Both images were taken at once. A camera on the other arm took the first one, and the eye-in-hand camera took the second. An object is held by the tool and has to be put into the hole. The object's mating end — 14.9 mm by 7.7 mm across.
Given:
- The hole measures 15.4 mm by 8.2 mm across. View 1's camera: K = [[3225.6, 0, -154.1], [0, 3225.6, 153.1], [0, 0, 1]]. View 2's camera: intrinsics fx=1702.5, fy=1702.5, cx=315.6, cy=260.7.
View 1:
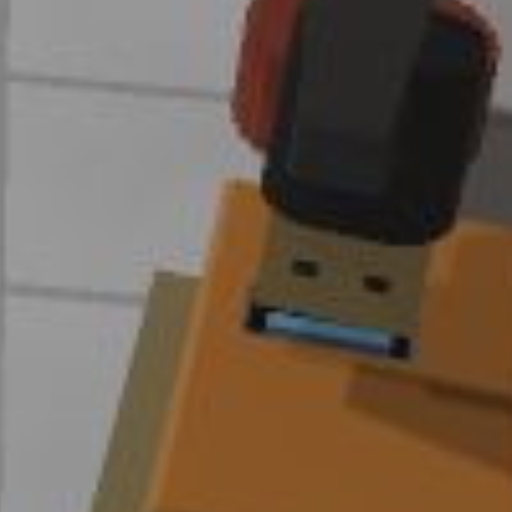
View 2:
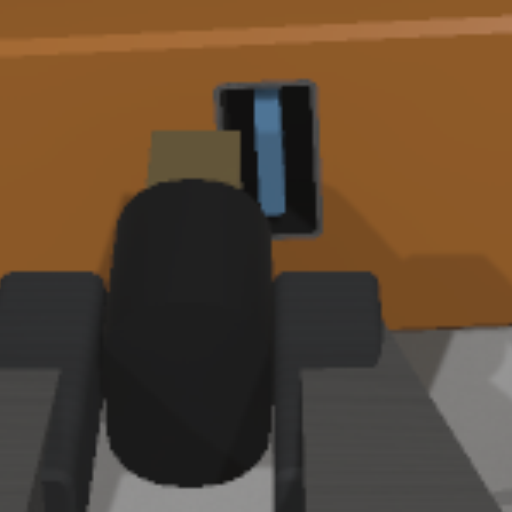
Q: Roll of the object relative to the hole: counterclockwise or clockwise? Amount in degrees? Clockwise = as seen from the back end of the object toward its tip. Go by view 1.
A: 3° clockwise
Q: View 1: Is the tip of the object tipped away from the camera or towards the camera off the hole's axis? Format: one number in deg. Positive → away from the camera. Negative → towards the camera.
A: 0
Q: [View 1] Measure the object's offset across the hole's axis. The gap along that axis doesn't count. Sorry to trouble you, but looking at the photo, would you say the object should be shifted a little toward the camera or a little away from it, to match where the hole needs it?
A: away
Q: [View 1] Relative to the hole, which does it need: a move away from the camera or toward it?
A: away
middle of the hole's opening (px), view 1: (330, 322)
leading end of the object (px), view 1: (337, 301)
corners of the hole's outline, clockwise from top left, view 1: (255, 285), (414, 314), (407, 360), (245, 330)
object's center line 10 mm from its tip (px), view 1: (355, 210)
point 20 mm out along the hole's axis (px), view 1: (363, 143)
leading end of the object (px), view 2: (198, 203)
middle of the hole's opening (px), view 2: (269, 162)
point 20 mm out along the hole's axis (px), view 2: (270, 279)
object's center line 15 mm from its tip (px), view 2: (193, 297)
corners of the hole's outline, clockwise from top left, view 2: (219, 89), (310, 85), (317, 232), (230, 236)
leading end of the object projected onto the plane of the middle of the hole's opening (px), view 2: (201, 168)
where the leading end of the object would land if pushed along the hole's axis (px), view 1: (326, 358)
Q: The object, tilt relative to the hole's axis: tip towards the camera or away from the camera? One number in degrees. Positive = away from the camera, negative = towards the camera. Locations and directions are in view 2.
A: -1
